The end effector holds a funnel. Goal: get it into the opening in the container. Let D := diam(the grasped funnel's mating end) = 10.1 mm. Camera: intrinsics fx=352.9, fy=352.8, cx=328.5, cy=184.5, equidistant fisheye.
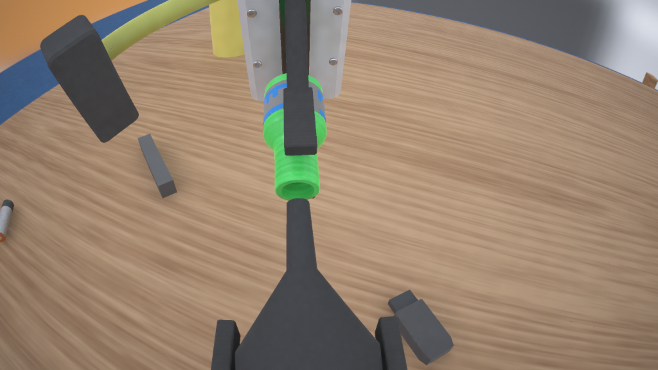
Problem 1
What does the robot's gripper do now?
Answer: It's lined up and straight, so push it straight in.
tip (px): [298, 203]
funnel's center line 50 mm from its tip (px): [307, 348]
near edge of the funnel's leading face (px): [297, 198]
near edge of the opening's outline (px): [297, 182]
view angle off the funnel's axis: 63 degrees
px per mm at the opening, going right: 2.8
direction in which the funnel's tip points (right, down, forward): [-0.09, -0.86, 0.50]
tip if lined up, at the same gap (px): [298, 204]
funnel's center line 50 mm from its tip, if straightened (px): [307, 348]
